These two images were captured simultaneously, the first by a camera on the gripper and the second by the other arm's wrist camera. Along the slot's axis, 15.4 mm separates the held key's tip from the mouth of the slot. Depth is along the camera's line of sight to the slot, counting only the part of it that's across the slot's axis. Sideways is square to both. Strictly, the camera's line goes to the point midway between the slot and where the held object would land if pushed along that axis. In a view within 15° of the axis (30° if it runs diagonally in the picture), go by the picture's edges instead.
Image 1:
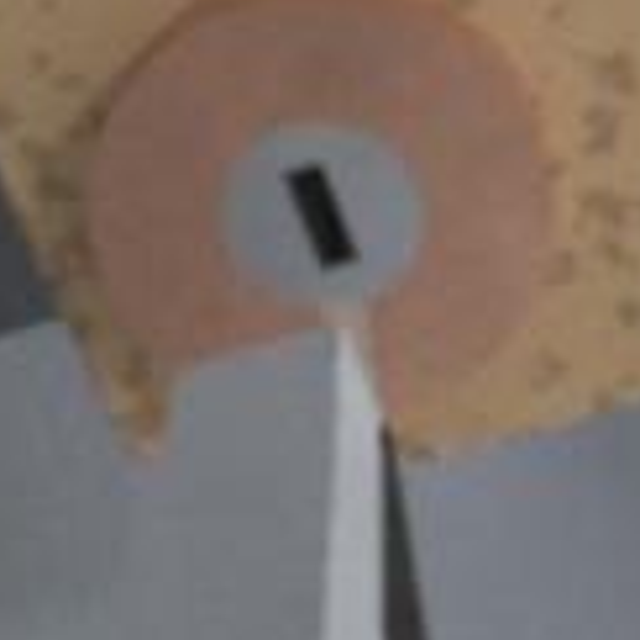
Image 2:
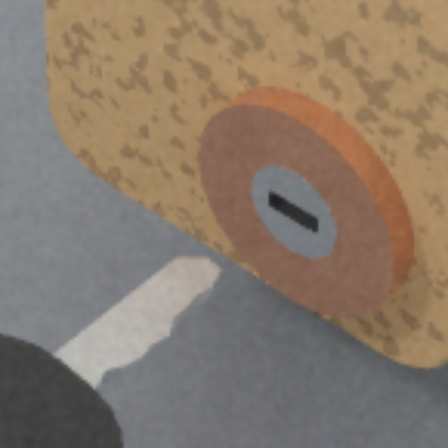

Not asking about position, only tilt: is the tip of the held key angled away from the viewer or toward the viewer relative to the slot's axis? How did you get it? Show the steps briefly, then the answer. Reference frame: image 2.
If it were straight, the held key would be seen about 58° from end-on
It's seen about 51° from end-on
Its tail end leans 58 - 51 = 7° toward the viewer, so its tip points away from the viewer
Final answer: away
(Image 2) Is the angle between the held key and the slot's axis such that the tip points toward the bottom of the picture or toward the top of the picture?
down
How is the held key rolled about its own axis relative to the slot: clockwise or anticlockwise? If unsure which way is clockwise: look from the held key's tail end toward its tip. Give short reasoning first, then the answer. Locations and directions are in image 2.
Across its tip, its midline runs from (205, 264) to (219, 275)
Matched to the slot, that would run from (205, 266) to (219, 274)
So it's rolled about 11° clockwise
Final answer: clockwise
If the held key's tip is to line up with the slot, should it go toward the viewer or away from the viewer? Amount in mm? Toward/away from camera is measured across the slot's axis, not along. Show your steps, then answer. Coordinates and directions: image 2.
Image 2: tip at (212, 270), slot at (293, 212)
Image 1: tip at (346, 327), slot at (321, 216)
Let g be the gap along the axis, d the offset away from image 2's camera, and s the offset downward in image 2
s ≈ -1.2 mm
In image 2 it looks 11.4 mm out along the axis: 0.82 g + 0.57 d = 11.4
In image 1 it looks 2.3 mm across the axis (right is positive): -1.0 d - 0.07 s = 2.3
Solving: g = 15.4 mm, d = -2.2 mm
Final answer: 2.2 mm away
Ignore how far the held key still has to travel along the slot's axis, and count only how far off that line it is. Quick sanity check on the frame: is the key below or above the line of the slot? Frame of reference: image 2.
Above
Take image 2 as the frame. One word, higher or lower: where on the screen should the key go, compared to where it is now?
lower
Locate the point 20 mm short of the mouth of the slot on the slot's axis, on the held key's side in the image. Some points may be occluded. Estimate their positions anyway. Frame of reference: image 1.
(299, 378)
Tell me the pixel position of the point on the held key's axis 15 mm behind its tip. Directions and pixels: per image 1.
(367, 465)
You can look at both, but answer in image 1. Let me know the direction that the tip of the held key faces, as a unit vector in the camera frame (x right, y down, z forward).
[-0.08, -0.48, 0.87]
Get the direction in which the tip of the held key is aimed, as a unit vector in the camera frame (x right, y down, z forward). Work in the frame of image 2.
[0.60, -0.34, 0.73]
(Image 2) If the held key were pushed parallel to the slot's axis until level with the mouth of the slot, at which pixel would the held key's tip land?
(295, 197)
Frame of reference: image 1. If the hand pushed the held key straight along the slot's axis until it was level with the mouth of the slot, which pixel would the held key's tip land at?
(359, 206)
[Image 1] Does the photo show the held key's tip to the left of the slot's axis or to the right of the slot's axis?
right
